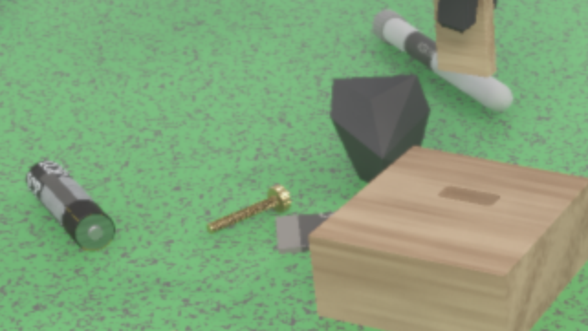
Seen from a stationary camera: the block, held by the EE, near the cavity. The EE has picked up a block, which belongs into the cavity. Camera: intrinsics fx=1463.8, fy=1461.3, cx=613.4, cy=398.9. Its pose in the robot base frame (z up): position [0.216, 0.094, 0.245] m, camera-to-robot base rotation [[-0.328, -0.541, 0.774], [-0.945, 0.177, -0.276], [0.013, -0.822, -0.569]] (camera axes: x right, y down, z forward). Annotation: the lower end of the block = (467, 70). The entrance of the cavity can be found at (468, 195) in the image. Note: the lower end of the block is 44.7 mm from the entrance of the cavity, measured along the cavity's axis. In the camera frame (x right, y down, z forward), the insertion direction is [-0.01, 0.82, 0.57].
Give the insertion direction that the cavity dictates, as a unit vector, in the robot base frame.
[0.00, 0.00, -1.00]
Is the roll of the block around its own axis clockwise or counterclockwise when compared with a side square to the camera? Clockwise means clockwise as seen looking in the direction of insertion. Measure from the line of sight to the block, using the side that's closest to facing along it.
Clockwise
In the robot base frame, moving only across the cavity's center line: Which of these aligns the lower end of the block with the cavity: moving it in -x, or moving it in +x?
+x
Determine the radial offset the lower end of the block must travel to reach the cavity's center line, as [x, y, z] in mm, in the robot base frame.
[4.6, 0.2, 0.0]
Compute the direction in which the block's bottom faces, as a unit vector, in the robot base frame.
[0.01, -0.01, -1.00]
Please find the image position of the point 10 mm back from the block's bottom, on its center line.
(465, 38)
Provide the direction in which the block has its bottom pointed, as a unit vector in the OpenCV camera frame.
[-0.01, 0.82, 0.58]
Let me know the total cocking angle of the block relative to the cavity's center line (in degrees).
1°
